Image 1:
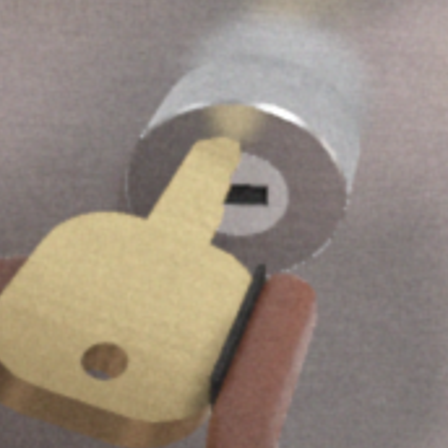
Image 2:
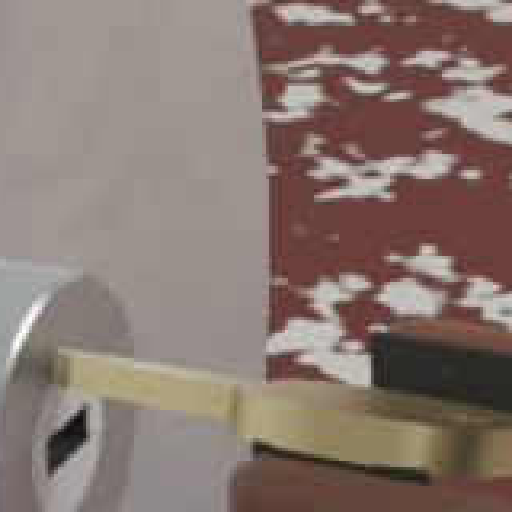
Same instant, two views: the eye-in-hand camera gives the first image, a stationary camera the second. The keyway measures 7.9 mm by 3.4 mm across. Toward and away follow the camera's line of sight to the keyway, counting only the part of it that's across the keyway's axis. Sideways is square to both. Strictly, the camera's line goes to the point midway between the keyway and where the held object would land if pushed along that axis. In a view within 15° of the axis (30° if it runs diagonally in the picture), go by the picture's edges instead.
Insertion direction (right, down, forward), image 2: [-0.90, -0.15, 0.42]
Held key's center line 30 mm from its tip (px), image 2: (390, 428)
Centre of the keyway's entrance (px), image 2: (67, 440)
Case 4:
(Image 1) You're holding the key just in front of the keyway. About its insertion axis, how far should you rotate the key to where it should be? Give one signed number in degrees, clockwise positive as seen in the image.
-22°
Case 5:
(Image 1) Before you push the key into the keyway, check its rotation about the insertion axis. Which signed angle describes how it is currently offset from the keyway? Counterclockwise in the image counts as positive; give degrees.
-22°
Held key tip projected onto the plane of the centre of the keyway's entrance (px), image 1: (228, 147)
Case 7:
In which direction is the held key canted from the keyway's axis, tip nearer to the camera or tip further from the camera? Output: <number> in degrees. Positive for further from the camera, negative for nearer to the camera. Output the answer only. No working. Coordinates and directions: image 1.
-1
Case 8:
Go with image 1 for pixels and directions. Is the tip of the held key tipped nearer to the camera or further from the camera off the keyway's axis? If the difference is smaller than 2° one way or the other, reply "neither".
neither
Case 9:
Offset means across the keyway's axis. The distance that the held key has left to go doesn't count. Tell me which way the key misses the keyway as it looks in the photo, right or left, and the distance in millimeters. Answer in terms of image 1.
Left, 3.5 millimeters
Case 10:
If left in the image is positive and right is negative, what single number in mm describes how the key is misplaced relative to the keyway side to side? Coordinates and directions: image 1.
+3.5 mm
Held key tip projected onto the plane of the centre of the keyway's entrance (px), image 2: (56, 365)
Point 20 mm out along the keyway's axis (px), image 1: (189, 305)
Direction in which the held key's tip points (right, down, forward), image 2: [-0.87, -0.17, 0.46]
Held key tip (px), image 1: (227, 148)
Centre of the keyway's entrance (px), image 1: (236, 194)
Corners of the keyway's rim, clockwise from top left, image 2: (44, 441), (86, 402), (88, 439), (47, 478)
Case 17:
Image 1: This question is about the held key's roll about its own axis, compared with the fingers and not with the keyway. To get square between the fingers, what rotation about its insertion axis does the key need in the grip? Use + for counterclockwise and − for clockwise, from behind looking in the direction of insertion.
22°
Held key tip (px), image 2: (59, 365)
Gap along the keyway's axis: 0.2 mm
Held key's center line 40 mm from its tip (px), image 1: (78, 410)
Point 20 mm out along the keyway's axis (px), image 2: (287, 476)
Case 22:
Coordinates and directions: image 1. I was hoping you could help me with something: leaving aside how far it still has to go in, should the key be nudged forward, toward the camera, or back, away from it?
back
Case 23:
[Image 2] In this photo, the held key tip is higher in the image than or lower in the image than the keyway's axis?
Higher
